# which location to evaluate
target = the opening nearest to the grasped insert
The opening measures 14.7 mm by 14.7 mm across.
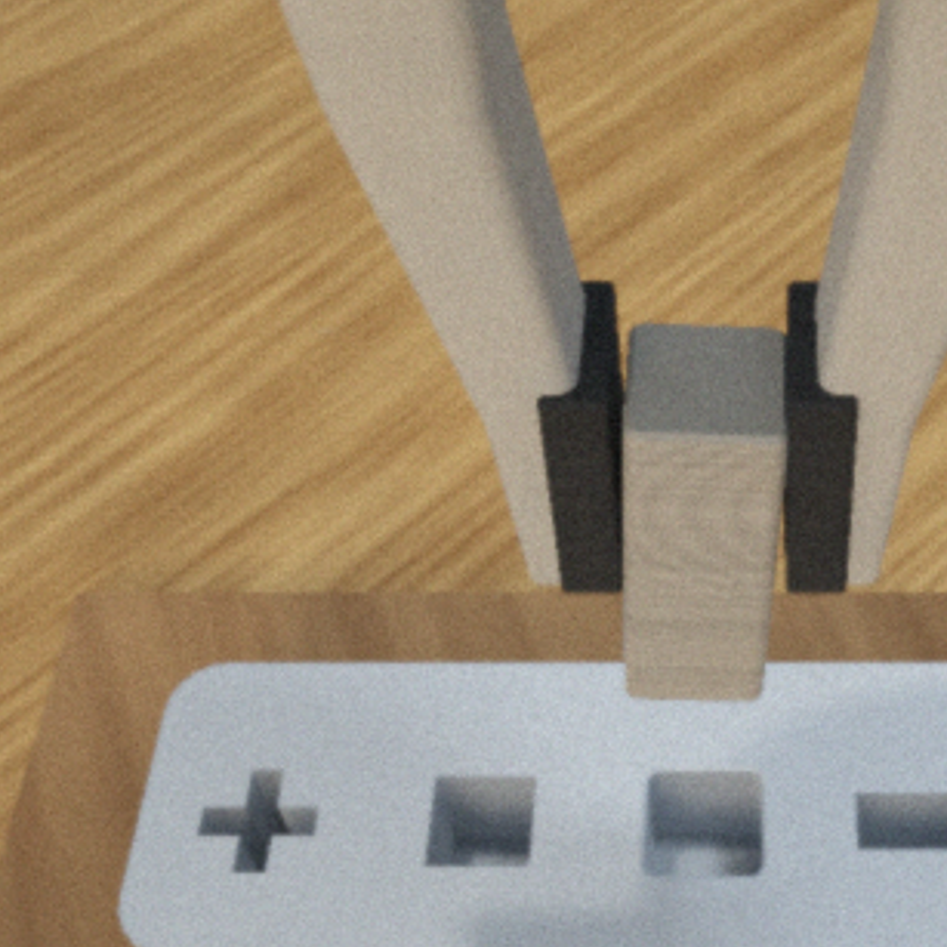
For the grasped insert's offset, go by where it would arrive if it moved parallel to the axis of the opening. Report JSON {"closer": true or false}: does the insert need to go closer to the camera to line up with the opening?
{"closer": false}
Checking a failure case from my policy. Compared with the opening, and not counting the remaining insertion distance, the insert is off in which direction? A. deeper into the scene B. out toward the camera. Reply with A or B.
B
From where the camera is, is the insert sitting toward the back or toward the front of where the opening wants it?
front
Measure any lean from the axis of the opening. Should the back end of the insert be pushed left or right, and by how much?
Left, 3°
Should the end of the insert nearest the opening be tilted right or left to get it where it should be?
right
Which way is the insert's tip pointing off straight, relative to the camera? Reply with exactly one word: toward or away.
toward
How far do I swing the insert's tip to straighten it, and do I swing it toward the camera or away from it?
2°, away from the camera
